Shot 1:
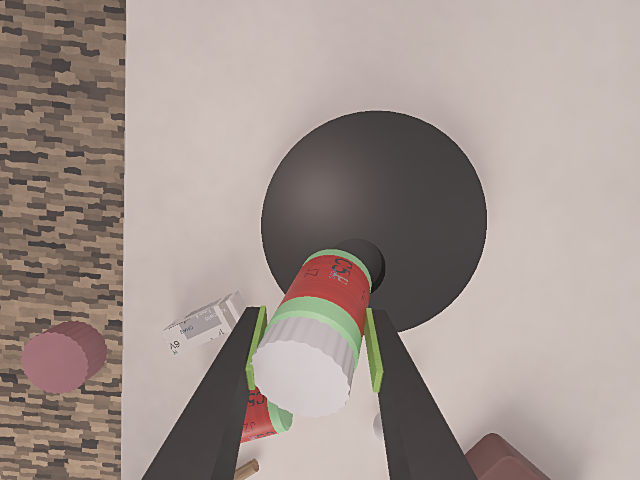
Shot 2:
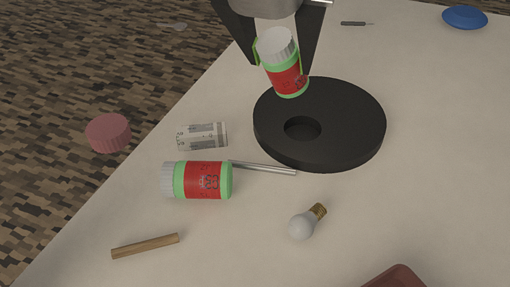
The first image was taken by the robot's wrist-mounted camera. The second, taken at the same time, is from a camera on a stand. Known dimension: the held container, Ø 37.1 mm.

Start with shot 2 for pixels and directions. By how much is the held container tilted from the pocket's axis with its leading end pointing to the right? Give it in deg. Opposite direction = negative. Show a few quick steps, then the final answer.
Leading end at [292, 85]
50 mm back along its center line: [278, 51]
If it were straight, that would be at [294, 42]
The difference has a component of 15.6 px to the left
At about 1.06 px/mm, that's 15.6 / 1.06 = 14.7 mm
Its rear end leans asin(14.7 / 50) = 17° that way, so its leading end points to the right
Answer: +17
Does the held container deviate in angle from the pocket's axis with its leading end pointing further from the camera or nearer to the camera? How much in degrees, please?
14° further
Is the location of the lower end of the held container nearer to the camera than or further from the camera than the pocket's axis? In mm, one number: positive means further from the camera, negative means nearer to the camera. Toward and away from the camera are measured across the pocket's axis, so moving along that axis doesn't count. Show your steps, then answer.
Shot 2: leading end at [292, 85], pocket at [302, 128]
Shot 1: leading end at [335, 279], pocket at [355, 268]
Let g be the gap along the axis, d the offset away from shot 2's camera, and s the offset to the right in shot 2
s ≈ -14.4 mm
In shot 2 it looks 43.8 mm out along the axis: 0.73 g + 0.68 d + 0.02 s = 43.8
In shot 1 it looks 0.7 mm out along the axis: 0.26 g - 0.93 d + 0.25 s = 0.7
Solving: g = 51.3 mm, d = 9.7 mm
Answer: +9.7
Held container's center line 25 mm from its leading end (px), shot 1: [325, 308]
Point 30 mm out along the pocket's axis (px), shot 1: [360, 280]
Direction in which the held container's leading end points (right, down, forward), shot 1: [0.24, -0.42, 0.88]
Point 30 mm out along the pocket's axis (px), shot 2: [304, 107]
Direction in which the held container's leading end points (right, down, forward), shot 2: [0.34, 0.51, 0.79]
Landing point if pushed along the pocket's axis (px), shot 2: [290, 121]
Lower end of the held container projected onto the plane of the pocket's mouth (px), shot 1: [331, 259]
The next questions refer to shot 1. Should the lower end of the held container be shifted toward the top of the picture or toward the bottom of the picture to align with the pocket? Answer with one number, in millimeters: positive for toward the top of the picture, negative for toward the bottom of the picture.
-6.7
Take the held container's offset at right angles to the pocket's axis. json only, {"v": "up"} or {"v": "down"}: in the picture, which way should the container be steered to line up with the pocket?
{"v": "down"}
